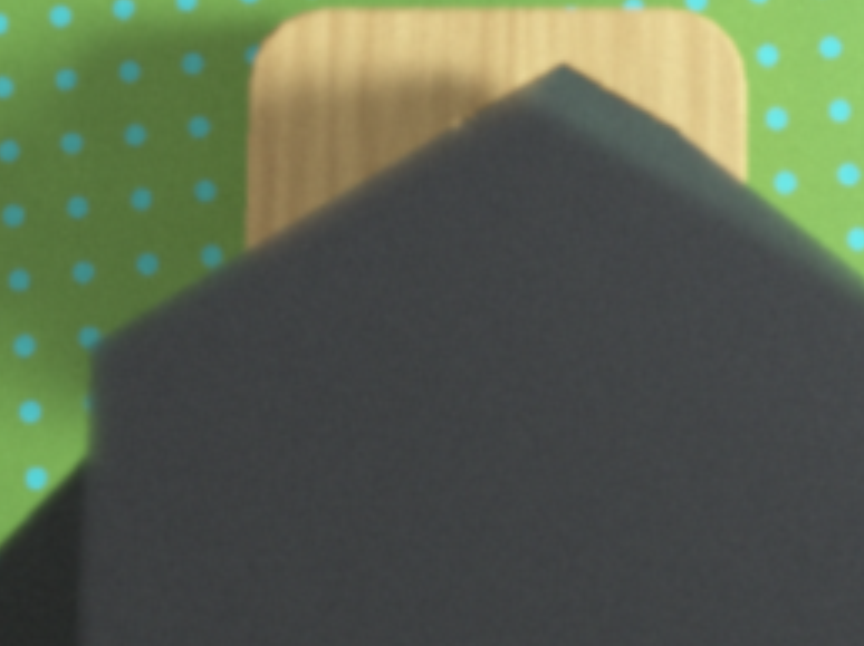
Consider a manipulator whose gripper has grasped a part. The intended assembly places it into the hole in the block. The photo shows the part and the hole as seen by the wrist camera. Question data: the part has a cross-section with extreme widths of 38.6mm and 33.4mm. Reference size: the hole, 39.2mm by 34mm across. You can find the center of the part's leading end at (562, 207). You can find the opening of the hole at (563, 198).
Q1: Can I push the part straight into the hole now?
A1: Yes. It's lined up and straight, so push it straight in.
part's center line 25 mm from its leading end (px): (559, 237)
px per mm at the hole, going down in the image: 7.1
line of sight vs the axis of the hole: 7°
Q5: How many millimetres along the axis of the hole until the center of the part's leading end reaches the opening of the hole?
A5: Can't tell exactly from nearly end-on: roughly 0 to 17 mm. A side view would settle it.
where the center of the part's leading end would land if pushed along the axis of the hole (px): (563, 198)
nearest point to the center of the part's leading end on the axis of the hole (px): (562, 207)
